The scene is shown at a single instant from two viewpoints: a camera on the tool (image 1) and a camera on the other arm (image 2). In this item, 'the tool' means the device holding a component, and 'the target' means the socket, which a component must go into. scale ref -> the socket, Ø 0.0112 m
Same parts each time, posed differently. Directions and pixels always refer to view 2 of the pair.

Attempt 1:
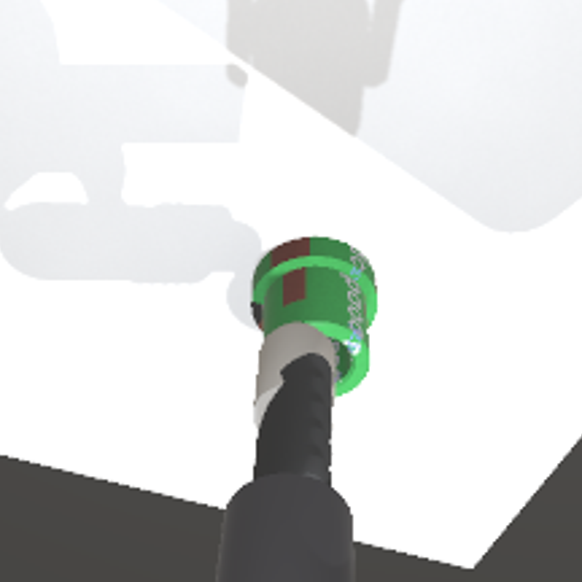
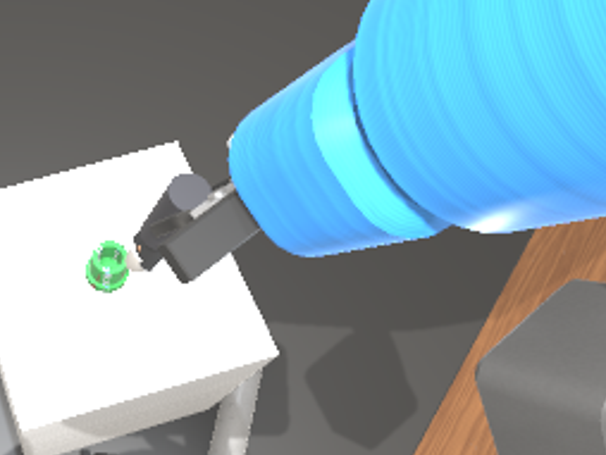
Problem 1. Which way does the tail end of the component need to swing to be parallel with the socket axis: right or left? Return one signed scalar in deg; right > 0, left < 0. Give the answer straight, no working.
-8
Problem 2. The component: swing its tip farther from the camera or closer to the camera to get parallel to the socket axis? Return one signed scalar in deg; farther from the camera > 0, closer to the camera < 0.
-3
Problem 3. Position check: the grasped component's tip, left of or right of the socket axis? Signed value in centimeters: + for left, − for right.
-1.15
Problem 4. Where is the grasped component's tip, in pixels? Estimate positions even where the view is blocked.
(135, 263)

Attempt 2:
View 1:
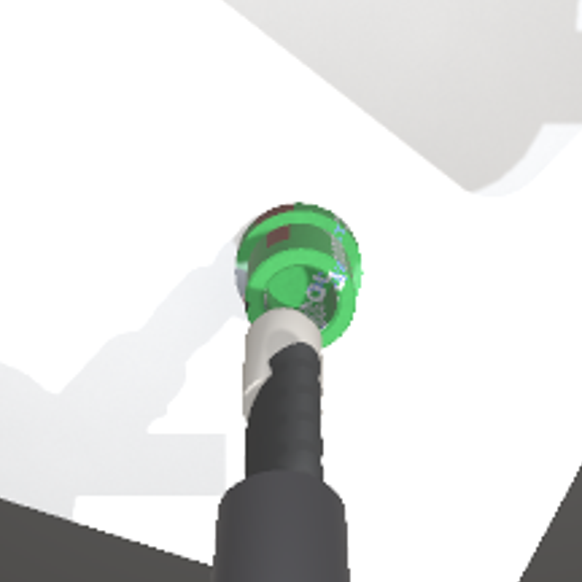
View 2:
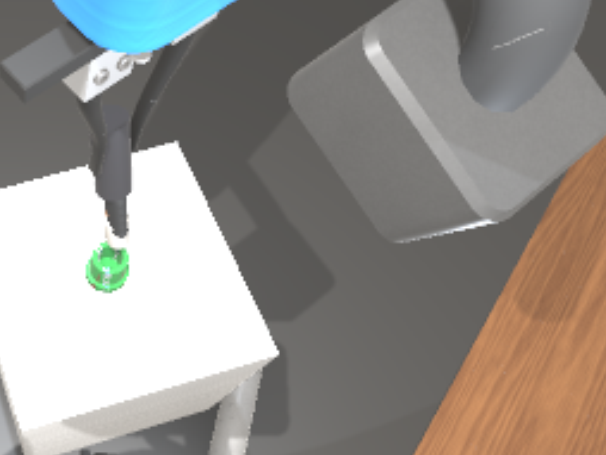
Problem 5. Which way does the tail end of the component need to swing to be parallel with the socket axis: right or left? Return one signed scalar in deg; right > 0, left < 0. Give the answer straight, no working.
12
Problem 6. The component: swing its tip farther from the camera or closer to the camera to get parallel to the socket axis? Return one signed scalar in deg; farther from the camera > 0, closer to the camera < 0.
10
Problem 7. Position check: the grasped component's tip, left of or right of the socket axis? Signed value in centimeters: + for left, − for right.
-0.17
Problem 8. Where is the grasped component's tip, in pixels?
(118, 241)

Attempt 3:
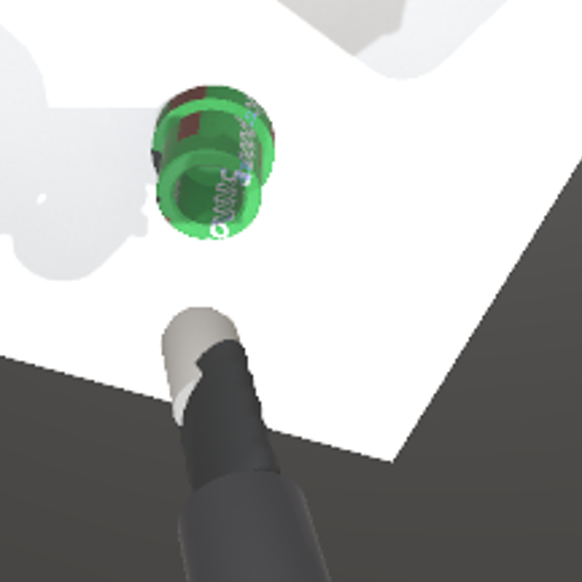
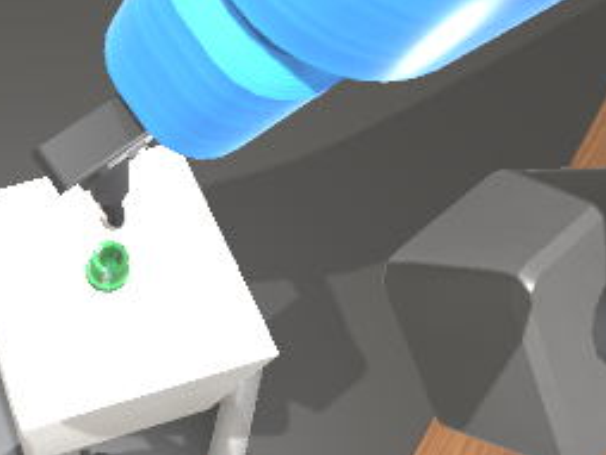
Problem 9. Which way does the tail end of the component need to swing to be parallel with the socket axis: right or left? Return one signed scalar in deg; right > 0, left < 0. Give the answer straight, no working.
7
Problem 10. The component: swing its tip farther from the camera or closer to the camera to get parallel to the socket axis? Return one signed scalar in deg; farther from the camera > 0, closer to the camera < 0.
-10
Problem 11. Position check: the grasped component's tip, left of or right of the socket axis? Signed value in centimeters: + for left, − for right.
0.24
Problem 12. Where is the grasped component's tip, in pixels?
(113, 220)

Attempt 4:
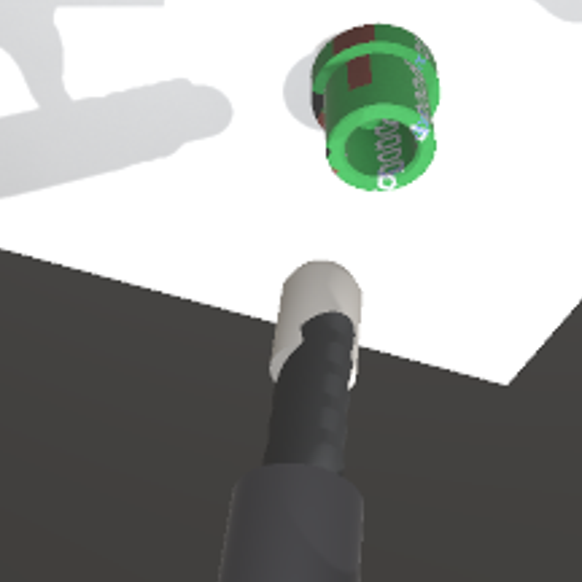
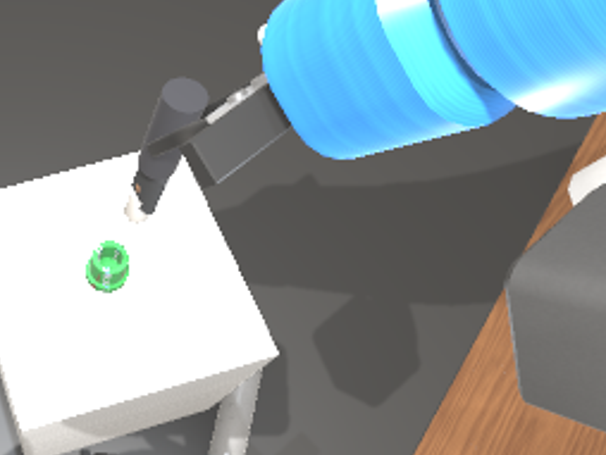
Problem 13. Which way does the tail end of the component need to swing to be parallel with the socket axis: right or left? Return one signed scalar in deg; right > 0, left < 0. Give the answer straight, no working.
-4
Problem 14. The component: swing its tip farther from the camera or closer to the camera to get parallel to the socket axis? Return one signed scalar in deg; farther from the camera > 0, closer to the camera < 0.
5
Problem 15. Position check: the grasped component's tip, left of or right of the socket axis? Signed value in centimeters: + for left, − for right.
-0.58
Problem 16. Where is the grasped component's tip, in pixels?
(135, 215)
